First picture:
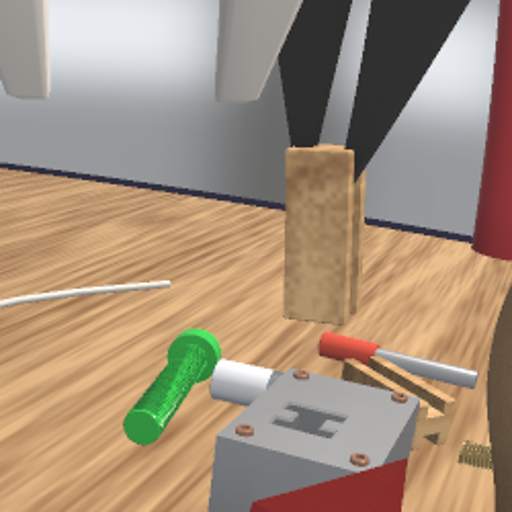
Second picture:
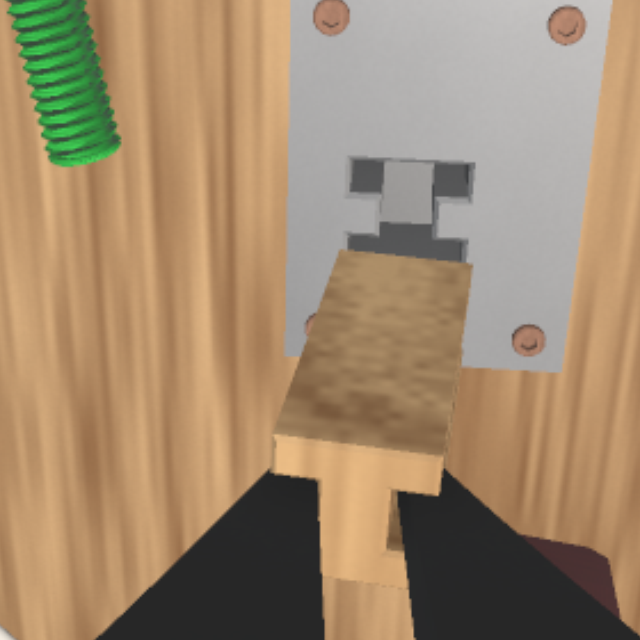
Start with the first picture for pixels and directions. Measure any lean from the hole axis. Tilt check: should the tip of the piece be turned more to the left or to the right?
left
